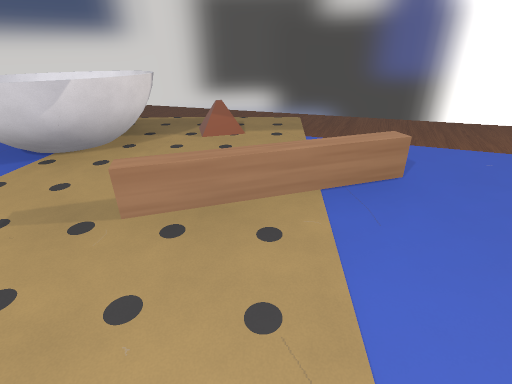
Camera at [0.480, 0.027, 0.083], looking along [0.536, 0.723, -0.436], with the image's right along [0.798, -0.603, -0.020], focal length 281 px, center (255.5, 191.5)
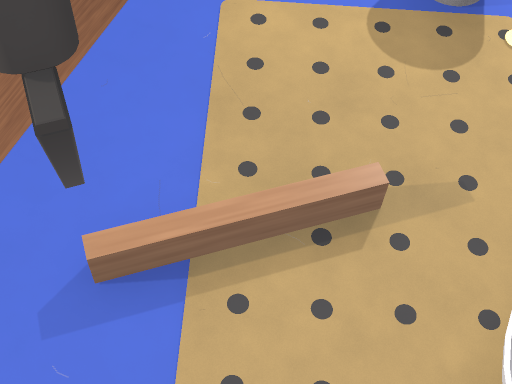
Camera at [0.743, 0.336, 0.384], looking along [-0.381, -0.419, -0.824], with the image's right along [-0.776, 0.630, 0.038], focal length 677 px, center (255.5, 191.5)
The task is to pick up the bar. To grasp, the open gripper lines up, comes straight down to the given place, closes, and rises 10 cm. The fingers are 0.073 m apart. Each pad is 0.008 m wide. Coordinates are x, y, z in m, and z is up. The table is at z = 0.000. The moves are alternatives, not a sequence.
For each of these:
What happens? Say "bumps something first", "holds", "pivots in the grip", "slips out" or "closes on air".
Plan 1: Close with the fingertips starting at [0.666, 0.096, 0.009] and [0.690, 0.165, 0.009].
holds
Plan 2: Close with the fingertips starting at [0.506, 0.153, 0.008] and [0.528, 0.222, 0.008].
holds
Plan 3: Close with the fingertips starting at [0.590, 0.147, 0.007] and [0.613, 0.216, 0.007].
holds
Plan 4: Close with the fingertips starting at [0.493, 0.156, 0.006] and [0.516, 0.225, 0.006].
holds
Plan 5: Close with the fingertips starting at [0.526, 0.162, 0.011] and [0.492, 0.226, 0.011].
slips out
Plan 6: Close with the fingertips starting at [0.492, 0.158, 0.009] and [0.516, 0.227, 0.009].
holds
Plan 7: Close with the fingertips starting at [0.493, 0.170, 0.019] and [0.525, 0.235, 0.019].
holds
